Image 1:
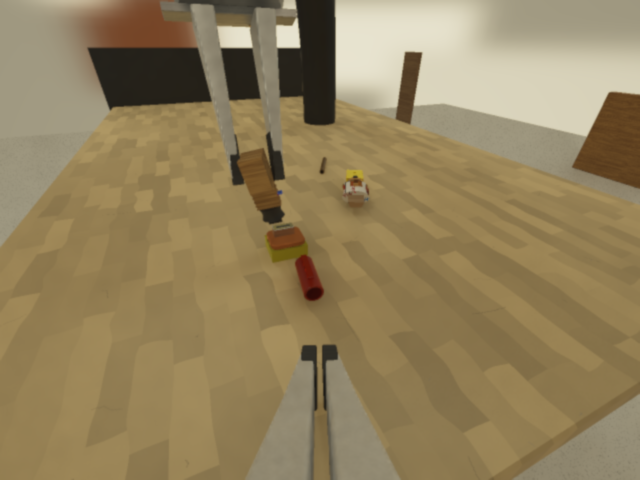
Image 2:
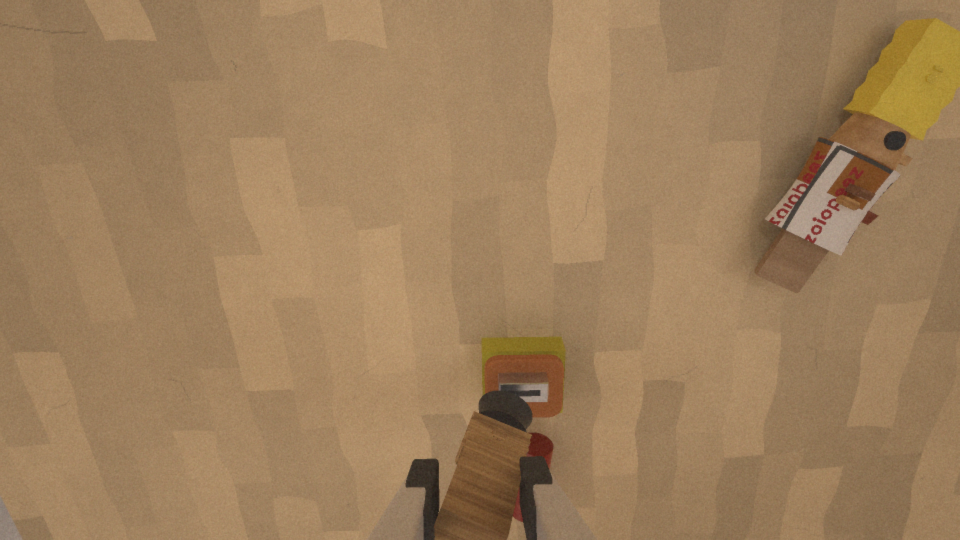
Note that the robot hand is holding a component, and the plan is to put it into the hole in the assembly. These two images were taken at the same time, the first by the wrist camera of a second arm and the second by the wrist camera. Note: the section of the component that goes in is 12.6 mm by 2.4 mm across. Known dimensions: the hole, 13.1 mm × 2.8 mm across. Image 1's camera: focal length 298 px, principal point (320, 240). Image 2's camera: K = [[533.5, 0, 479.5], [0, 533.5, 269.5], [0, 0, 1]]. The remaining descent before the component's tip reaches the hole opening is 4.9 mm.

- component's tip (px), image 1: (275, 222)
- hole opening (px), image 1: (282, 226)
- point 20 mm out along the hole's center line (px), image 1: (281, 206)
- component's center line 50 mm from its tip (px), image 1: (257, 173)
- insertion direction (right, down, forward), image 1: [-0.01, 0.83, 0.56]
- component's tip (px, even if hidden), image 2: (508, 400)
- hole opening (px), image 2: (523, 393)
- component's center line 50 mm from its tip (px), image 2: (478, 499)
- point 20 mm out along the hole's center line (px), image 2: (528, 426)
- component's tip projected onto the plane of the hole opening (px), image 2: (507, 393)
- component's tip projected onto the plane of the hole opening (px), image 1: (276, 227)
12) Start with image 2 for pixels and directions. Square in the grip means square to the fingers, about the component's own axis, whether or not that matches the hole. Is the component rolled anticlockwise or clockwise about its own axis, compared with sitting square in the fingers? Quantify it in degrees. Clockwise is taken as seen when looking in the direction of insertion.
clockwise, 18°
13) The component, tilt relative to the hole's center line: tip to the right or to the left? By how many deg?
right, 13°
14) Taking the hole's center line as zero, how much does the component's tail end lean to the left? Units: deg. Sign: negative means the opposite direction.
13
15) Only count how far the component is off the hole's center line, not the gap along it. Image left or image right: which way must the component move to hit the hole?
Image right
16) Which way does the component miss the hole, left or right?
left
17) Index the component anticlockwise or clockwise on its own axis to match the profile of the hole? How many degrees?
anticlockwise, 18°
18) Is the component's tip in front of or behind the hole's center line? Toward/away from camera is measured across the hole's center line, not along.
in front
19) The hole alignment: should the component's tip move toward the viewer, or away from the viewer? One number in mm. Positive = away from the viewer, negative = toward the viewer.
1
